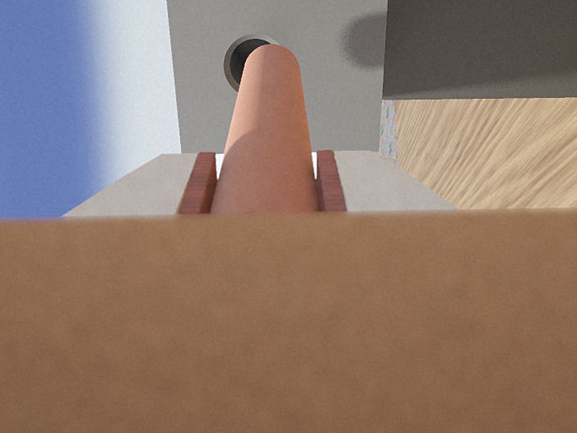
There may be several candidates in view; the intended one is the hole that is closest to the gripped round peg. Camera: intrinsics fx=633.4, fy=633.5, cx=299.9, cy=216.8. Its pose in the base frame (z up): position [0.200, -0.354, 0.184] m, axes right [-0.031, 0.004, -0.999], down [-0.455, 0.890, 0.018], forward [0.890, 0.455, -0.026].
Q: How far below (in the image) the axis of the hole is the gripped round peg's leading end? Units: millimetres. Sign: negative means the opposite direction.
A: -2.2
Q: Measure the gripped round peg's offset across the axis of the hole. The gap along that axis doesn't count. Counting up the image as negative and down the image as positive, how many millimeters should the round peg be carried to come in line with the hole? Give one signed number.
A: +2.2 mm
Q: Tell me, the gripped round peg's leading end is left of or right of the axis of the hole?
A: right
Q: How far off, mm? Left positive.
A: -4.2 mm
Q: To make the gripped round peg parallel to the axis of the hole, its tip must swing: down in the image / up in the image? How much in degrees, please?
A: up, 3°
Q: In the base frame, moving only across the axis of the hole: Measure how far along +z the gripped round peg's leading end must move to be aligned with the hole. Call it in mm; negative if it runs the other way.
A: +4.2
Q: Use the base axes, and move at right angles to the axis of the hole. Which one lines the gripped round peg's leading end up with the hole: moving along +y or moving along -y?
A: +y
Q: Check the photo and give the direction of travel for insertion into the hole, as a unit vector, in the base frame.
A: [1.00, -0.01, 0.00]
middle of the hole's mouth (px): [256, 66]
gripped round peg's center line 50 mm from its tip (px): [269, 140]
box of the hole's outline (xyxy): [229, 40, 282, 92]
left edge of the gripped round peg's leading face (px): [244, 72]
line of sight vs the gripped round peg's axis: 12°
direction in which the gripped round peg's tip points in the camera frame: [-0.03, -0.42, 0.91]
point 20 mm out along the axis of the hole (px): [253, 89]
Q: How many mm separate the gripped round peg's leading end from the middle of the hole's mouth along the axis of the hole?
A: Unclear from nearly end-on: probably 0 to 17 mm. A look from the side would settle it.
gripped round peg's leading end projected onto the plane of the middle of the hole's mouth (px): [272, 58]
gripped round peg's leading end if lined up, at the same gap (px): [254, 82]
